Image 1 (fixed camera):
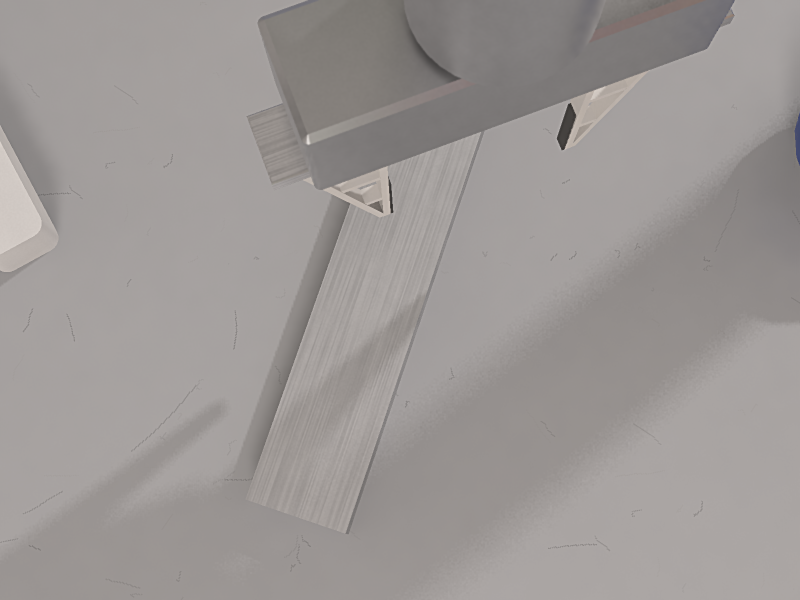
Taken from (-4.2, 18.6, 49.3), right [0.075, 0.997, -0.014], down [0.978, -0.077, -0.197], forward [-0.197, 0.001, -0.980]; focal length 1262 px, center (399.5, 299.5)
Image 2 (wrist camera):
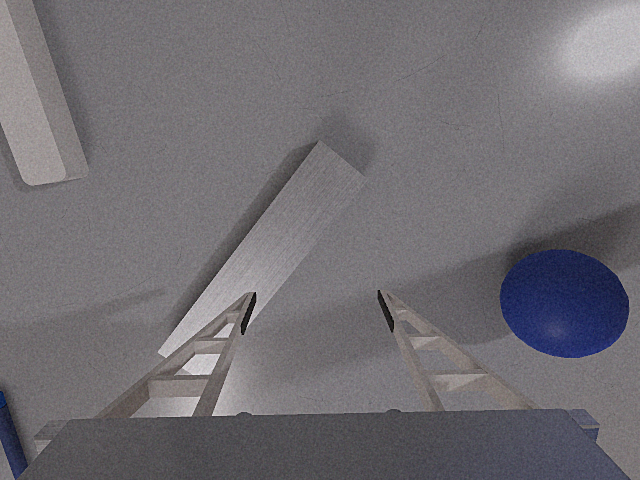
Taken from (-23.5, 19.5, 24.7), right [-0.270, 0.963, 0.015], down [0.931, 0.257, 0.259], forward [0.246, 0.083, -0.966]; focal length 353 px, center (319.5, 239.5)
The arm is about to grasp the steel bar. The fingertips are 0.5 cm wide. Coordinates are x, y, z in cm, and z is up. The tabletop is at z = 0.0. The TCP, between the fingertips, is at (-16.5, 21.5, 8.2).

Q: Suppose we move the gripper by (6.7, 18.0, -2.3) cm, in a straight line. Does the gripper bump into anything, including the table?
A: No.
